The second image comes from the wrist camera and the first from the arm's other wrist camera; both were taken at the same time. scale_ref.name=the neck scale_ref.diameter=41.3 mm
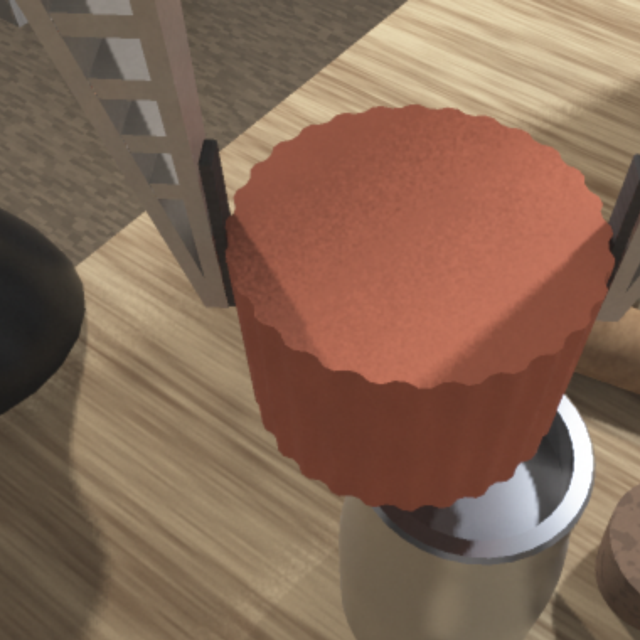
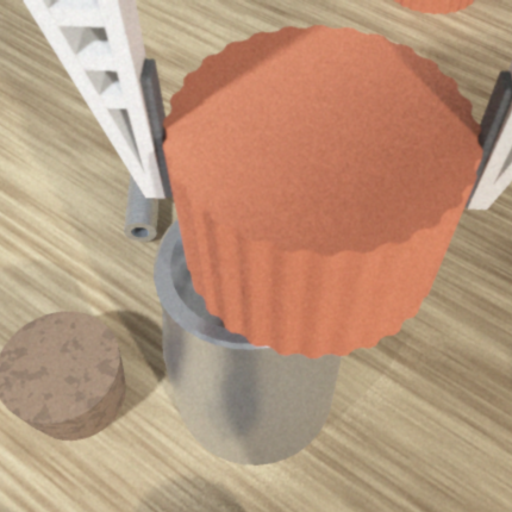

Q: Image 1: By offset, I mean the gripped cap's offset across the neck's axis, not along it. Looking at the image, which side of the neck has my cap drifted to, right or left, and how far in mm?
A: Left, 13.3 mm
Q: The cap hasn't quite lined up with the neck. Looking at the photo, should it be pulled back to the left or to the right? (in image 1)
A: It should be pulled back to the right.
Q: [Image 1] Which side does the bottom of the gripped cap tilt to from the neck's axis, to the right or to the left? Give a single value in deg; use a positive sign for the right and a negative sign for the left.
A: 0
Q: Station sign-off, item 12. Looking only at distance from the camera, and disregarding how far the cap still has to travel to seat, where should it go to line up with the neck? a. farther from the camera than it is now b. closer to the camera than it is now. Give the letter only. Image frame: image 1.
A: b
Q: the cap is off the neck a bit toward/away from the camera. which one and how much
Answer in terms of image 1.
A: away, 3.0 mm
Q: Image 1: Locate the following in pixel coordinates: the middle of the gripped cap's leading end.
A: (405,371)
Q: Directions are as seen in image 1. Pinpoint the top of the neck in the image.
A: (474,446)
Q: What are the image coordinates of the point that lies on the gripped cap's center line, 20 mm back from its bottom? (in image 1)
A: (413,287)
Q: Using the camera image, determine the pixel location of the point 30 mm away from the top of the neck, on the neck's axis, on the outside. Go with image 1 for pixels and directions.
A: (503,339)
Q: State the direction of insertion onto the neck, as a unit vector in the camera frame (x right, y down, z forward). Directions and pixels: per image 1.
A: [-0.02, 0.54, 0.84]
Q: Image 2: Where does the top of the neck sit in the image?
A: (249,261)
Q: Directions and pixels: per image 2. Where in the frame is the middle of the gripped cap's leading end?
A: (311,245)
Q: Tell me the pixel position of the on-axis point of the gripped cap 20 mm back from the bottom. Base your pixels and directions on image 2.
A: (317,175)
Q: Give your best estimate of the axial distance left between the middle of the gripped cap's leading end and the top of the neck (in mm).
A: 14.0 mm
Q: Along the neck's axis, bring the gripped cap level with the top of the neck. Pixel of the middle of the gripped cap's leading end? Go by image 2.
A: (307,283)
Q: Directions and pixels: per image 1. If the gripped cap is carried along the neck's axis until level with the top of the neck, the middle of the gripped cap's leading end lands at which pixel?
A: (400,418)
